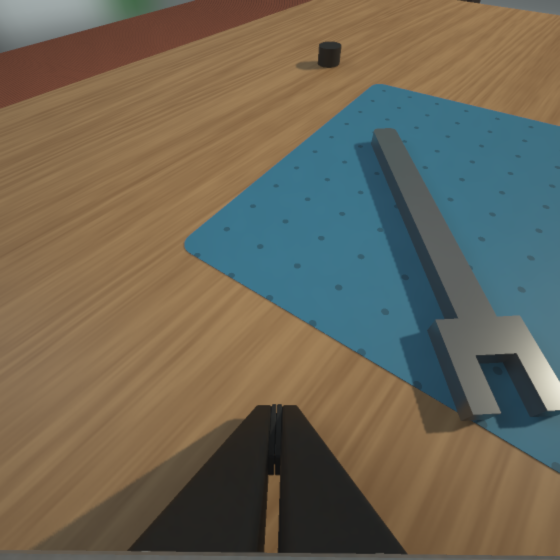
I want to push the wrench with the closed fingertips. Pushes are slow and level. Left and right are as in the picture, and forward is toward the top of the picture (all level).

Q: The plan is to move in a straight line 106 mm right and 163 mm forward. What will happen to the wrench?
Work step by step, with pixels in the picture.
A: The push goes from (277, 411) to (432, 159).
In the picture, it goes mostly up.
The center of mass is at (431, 238).
The push's line passes left of the center of mass.
Pushing up, left of the center of mass, turns it clockwise.
Answer: It slides, and turns clockwise by about 20° (seen from above).
